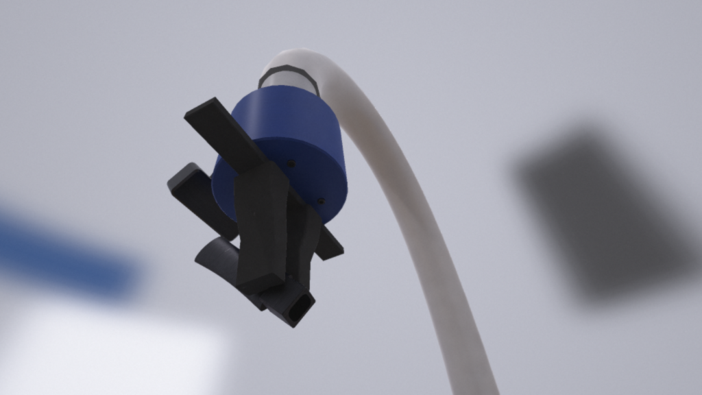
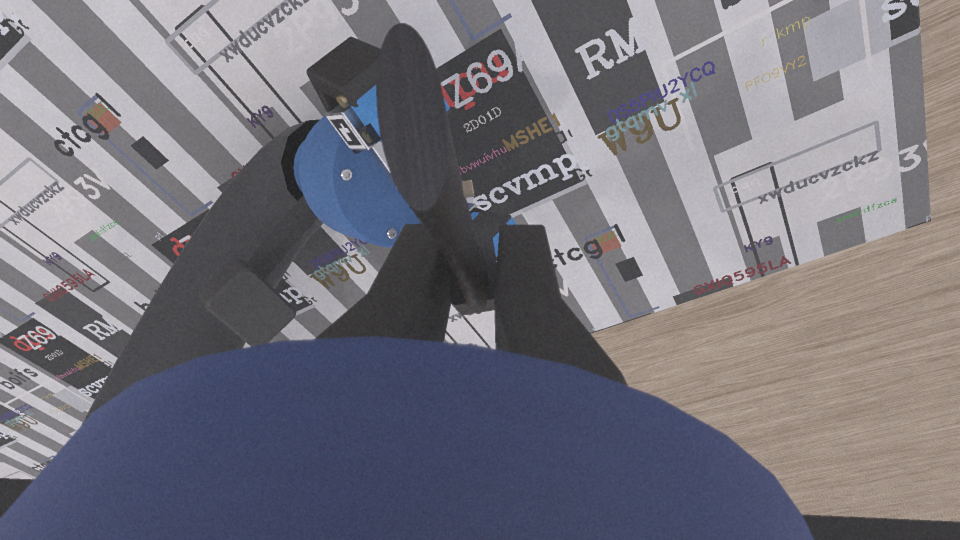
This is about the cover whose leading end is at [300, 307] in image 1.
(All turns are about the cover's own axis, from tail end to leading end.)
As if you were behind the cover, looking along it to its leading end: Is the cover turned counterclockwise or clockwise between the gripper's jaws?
Counterclockwise
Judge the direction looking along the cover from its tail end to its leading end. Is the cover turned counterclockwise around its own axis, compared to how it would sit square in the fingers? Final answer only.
Yes
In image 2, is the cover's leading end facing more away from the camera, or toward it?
Away
